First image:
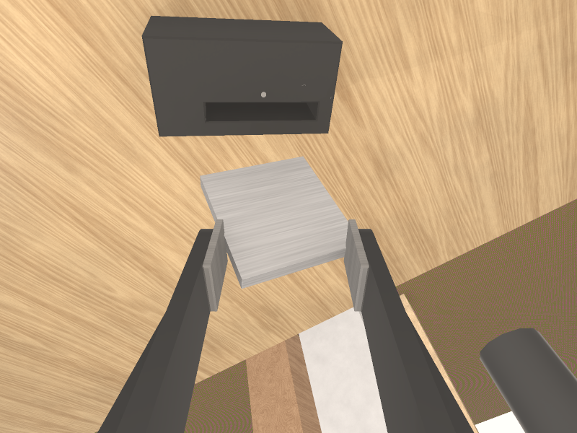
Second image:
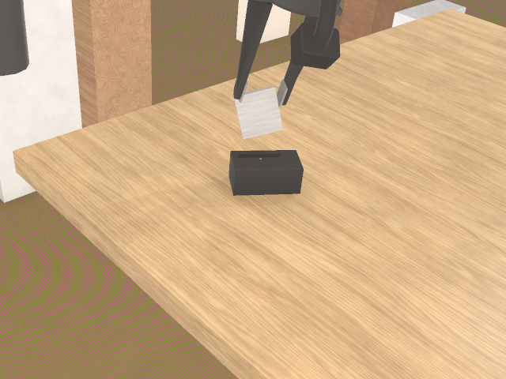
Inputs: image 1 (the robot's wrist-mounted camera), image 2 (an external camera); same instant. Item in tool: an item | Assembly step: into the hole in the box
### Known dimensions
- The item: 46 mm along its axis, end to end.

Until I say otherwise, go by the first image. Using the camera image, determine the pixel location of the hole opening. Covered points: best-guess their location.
(263, 112)
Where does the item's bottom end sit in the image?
(253, 170)
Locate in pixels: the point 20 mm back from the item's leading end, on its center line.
(273, 206)
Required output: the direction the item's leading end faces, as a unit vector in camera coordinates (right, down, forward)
[-0.40, -0.72, 0.56]
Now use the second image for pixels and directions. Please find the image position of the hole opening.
(259, 155)
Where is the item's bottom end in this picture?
(262, 134)
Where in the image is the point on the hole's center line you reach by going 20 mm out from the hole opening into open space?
(261, 138)
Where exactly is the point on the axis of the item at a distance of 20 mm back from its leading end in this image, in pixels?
(259, 115)
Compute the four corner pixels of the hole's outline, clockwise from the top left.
(237, 153), (279, 152), (281, 156), (238, 157)
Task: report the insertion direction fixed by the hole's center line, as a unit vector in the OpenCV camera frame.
[-0.08, 0.82, 0.57]
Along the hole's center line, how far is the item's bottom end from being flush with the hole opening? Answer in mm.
14.8 mm
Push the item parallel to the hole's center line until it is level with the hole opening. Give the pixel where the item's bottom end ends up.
(261, 146)
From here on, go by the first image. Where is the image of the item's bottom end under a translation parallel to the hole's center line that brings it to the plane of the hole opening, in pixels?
(249, 151)
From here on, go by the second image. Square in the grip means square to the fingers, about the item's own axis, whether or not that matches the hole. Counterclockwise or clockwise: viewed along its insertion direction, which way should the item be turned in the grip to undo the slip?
It should be turned counterclockwise in the grip.
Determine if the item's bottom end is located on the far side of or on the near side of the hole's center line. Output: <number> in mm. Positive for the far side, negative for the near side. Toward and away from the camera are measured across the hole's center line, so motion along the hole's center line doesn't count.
17.7
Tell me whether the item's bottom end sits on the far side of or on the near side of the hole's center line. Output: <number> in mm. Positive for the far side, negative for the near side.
17.7
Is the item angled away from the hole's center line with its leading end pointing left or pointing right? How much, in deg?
16 degrees right
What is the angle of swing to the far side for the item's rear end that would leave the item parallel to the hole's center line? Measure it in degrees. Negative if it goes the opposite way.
-6
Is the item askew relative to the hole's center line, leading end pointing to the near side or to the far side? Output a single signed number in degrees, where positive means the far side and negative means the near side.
-6
